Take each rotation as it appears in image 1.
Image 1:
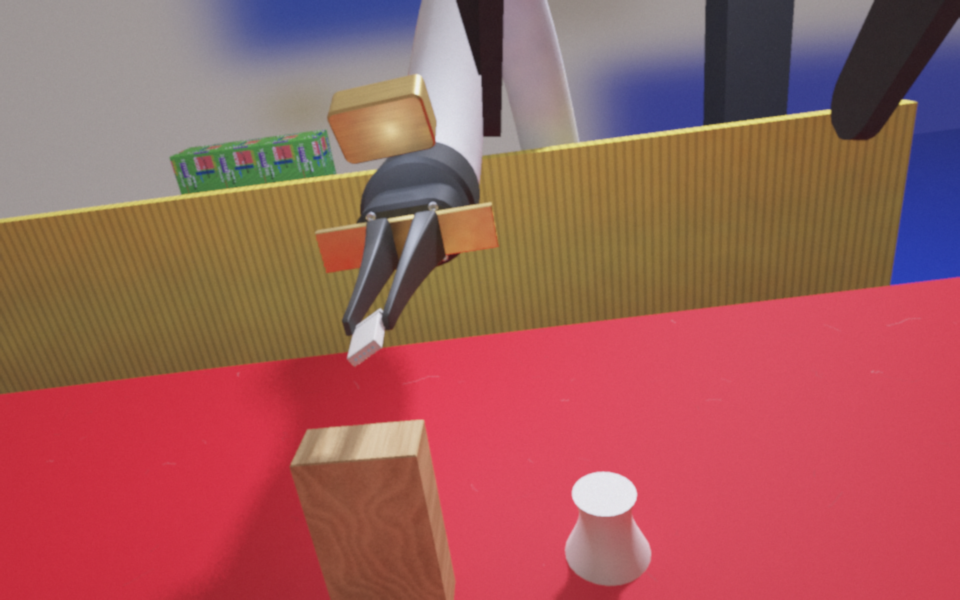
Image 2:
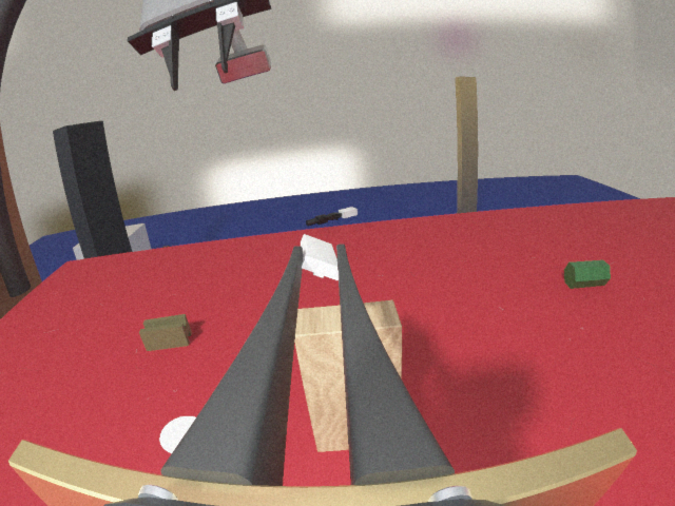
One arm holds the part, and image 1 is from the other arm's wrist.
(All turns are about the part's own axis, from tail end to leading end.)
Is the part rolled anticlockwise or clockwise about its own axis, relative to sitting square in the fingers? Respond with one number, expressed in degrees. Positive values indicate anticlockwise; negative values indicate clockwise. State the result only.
+26
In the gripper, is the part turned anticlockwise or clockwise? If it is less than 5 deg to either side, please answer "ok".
anticlockwise
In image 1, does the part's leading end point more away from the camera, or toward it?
toward
